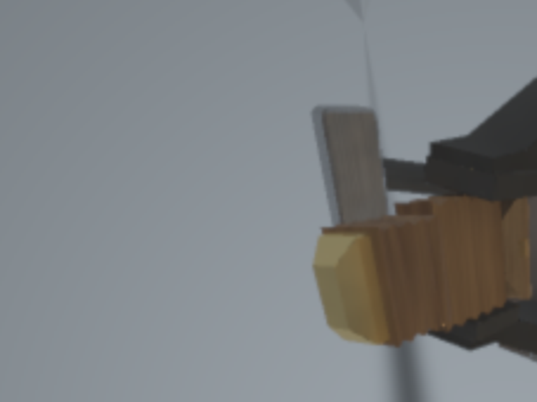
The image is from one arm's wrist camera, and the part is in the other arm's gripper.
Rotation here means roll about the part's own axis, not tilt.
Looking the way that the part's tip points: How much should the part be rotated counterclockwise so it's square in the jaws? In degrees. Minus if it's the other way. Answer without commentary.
13
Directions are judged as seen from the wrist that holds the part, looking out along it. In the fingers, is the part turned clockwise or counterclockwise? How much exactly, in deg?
Clockwise, 13°
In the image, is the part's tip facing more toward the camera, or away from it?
Toward
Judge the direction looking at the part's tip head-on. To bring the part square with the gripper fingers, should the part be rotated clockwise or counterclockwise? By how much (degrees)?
Clockwise, 13°
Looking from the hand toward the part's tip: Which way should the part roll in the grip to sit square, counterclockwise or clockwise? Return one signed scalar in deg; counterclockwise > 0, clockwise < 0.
13
